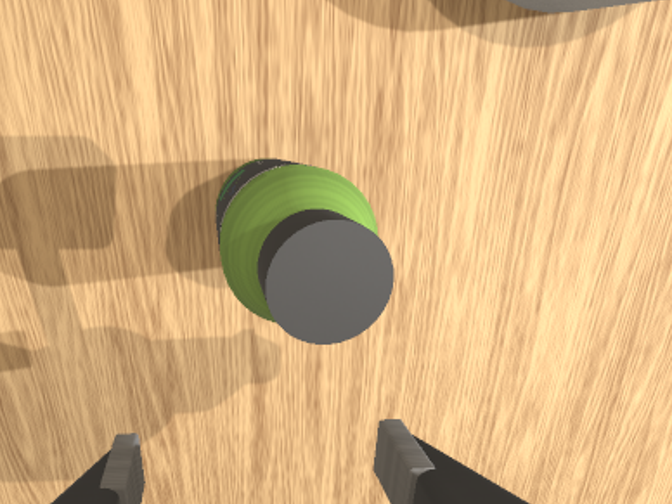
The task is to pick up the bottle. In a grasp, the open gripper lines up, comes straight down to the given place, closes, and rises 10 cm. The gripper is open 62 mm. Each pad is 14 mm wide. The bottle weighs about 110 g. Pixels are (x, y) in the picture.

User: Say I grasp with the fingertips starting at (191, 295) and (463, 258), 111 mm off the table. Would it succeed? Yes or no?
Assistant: Yes
